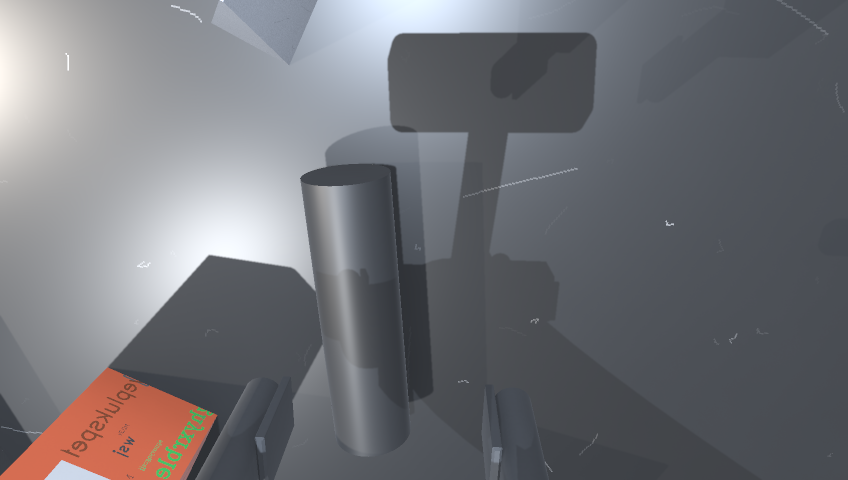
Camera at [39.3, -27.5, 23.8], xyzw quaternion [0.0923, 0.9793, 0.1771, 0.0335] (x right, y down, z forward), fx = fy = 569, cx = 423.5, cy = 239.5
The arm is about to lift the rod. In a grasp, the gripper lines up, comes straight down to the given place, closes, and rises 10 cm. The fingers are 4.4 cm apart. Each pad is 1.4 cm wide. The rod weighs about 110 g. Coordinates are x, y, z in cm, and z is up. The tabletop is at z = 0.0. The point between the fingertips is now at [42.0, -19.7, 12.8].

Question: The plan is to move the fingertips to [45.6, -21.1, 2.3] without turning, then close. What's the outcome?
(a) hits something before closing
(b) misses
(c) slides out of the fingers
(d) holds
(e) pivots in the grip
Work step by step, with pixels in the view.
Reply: Open fingertips: [262, 222] and [372, 225]
Their height above the table: 2.3 cm
Way in: a finger hits the rod at [370, 249].
Answer: a

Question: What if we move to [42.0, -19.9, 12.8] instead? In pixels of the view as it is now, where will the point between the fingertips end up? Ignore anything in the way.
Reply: [385, 396]

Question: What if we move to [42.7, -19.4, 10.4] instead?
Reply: [374, 361]
